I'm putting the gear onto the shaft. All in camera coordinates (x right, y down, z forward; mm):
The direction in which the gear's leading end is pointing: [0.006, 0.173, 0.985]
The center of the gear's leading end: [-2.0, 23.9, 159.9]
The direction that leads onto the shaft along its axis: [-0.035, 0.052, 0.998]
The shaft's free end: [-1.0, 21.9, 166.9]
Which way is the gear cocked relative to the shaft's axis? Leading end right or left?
Right
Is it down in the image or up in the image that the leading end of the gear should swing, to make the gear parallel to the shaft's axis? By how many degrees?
Up, 7°
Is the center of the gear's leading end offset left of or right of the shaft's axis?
Left
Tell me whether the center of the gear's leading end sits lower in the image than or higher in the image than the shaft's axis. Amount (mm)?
Lower, 2 mm
